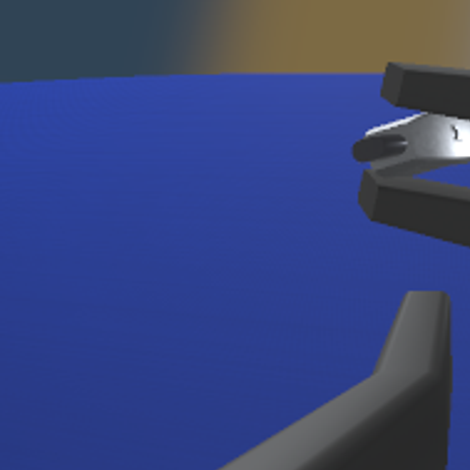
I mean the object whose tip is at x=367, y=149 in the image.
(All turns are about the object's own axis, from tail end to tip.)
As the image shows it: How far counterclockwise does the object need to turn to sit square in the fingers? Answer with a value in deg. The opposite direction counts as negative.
-29.7

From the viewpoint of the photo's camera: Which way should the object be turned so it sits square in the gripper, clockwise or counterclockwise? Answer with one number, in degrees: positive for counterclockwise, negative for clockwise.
-29.7

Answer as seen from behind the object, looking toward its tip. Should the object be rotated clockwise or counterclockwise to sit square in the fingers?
Counterclockwise

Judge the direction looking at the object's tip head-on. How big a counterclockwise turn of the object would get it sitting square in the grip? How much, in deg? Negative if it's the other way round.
-29.7
